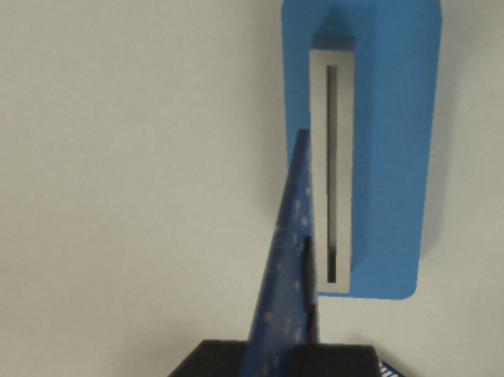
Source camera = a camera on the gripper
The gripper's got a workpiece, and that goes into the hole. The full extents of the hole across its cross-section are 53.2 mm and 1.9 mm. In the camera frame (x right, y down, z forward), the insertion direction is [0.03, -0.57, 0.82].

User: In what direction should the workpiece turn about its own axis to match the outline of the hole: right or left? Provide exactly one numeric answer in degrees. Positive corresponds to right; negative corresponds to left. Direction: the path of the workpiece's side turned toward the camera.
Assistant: 1
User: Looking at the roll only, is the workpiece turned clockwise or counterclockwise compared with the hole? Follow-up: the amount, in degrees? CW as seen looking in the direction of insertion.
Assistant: 1 degree counterclockwise
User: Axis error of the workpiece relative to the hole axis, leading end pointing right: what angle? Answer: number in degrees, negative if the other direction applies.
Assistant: 0
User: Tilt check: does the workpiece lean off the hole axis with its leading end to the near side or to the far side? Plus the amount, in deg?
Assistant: 0 degrees
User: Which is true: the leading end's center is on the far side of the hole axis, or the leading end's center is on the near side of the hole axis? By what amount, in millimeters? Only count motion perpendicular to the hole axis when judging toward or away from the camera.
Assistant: 2.0 mm to the near side
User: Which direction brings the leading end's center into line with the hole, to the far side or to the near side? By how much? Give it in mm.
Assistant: 2.0 mm to the far side
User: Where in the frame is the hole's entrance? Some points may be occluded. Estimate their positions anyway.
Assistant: (331, 186)
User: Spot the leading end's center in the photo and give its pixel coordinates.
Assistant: (311, 261)
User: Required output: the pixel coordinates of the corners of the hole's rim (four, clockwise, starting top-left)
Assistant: (326, 67), (337, 67), (336, 281), (327, 281)
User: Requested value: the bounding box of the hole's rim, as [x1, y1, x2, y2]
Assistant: [326, 67, 337, 281]
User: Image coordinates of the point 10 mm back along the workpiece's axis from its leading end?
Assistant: (304, 305)
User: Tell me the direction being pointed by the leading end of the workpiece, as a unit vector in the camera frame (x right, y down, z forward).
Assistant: [0.03, -0.57, 0.82]
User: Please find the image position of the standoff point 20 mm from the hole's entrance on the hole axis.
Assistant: (321, 255)
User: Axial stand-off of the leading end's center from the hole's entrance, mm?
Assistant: 23.8 mm
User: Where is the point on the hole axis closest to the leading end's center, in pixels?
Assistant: (319, 270)
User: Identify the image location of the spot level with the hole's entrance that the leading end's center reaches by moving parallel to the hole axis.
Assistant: (325, 177)
